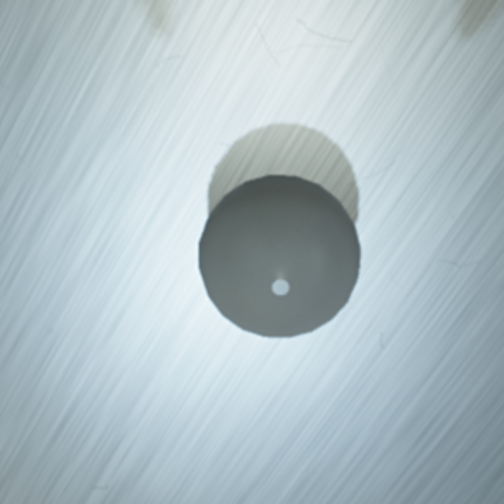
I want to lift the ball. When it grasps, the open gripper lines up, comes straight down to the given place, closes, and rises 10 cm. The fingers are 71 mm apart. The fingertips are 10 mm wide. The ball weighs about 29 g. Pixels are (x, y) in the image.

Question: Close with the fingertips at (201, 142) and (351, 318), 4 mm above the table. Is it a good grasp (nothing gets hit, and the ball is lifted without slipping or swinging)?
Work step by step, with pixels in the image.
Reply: Way in: clear.
The fingers overlap it by 41 mm from their tips.
Width at the pads: 44 mm
Once gripped, the pads press on it head-on.
Weight: about 29 g
Center of mass: (279, 256), 1 mm horizontally from the middle of where it's gripped
The pads can hold that.
Answer: Yes
